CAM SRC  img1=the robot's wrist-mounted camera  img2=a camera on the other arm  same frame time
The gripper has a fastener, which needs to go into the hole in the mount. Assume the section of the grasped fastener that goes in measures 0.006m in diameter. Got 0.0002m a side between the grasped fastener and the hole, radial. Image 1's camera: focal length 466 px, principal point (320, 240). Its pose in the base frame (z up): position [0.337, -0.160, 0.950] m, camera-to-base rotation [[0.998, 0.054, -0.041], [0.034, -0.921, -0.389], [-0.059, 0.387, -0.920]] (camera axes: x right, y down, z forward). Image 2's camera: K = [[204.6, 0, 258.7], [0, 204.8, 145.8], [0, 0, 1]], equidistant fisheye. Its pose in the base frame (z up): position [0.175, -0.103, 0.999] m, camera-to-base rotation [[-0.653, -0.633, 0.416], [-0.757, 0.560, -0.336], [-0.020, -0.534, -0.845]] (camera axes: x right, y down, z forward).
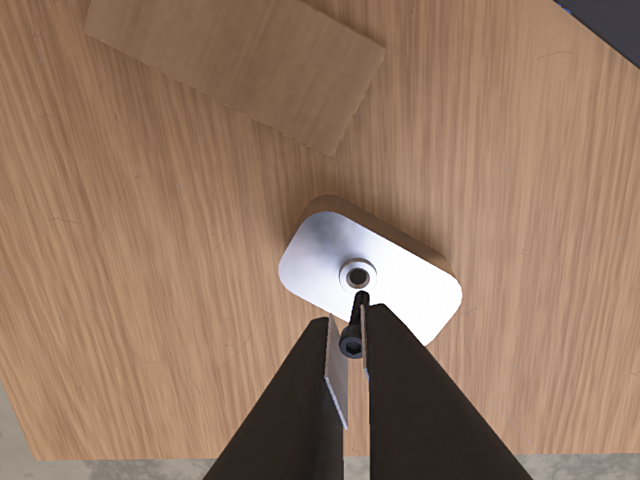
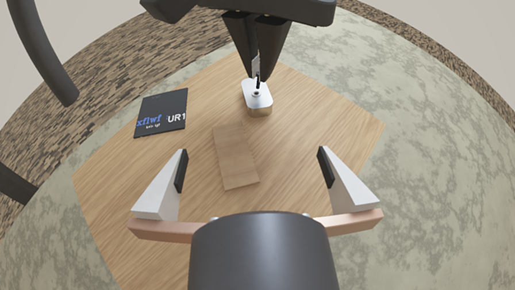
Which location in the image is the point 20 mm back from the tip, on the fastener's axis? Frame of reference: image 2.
(259, 77)

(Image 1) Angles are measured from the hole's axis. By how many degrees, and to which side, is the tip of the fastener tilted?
7° to the right

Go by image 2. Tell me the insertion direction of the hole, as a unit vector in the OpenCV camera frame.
[0.02, 0.53, 0.84]

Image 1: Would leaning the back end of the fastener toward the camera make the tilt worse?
No

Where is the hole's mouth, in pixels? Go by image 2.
(256, 92)

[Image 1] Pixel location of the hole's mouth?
(358, 278)

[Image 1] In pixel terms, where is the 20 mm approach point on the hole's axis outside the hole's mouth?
(359, 307)

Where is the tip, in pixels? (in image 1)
(362, 296)

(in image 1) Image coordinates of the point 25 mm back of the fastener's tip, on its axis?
(355, 339)

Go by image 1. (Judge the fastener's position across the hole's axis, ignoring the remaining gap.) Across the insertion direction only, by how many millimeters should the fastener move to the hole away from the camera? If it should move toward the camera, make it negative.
-4.4 mm

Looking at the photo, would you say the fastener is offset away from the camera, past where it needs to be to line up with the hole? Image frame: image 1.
Yes

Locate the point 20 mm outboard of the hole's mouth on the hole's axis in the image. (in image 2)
(255, 82)

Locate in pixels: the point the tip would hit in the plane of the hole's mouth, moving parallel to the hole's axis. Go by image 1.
(362, 289)

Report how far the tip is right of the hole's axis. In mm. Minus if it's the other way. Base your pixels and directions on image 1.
+1.3

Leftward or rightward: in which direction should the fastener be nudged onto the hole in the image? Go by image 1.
Leftward

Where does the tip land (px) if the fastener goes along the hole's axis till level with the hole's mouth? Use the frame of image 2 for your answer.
(257, 90)

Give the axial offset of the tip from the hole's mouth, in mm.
5.4 mm

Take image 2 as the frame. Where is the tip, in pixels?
(257, 88)

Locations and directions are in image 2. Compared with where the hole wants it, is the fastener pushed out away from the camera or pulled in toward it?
Pushed out
